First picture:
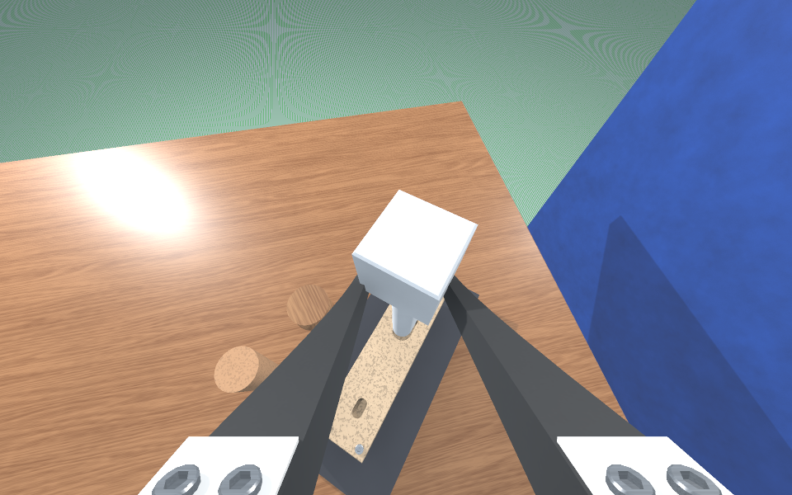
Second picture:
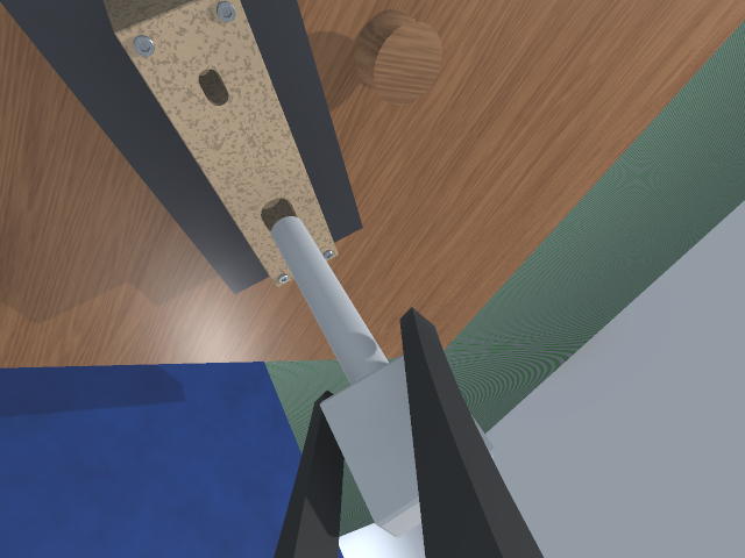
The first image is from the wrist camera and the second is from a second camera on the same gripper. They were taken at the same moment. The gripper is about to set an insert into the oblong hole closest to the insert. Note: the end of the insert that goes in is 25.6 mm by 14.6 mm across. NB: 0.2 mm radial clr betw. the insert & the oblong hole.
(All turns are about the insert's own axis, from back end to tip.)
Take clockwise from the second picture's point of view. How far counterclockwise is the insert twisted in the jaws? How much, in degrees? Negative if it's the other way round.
-30
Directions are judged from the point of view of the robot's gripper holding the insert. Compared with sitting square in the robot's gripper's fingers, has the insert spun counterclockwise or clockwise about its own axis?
clockwise
